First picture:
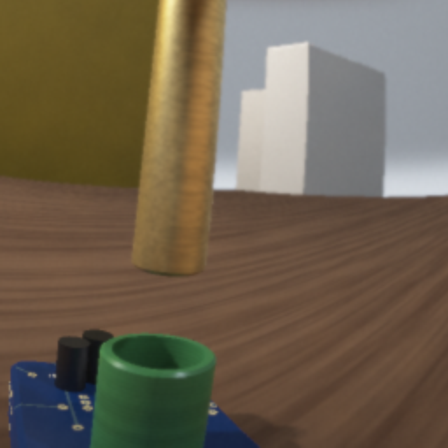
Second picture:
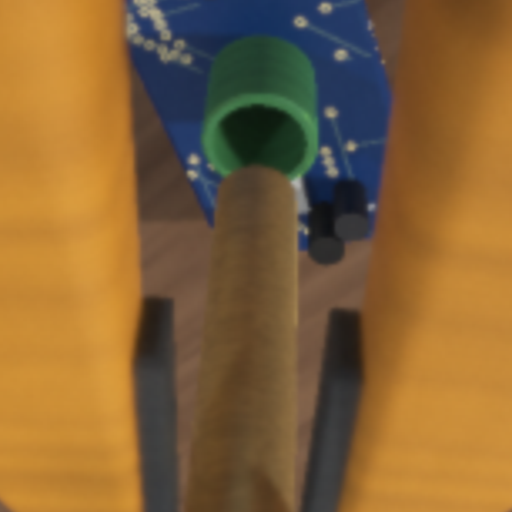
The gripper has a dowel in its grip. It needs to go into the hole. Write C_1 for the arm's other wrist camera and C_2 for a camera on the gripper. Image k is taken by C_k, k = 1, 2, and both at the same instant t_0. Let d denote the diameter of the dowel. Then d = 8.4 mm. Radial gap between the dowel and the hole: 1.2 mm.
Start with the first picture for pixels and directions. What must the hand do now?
It's lined up and straight, so guide it straight in.
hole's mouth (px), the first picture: [158, 351]
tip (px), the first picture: [168, 268]
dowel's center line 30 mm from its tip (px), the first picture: [191, 22]
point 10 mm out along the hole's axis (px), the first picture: [167, 277]
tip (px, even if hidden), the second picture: [256, 195]
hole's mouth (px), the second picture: [259, 143]
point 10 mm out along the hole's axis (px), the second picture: [257, 191]
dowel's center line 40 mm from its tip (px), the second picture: [240, 494]
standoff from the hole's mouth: 11.1 mm
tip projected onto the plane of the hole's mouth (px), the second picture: [259, 142]
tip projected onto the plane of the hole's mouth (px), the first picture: [158, 352]
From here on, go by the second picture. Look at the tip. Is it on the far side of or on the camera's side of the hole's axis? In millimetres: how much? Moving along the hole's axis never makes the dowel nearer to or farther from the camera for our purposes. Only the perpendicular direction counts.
camera's side, 0.2 mm
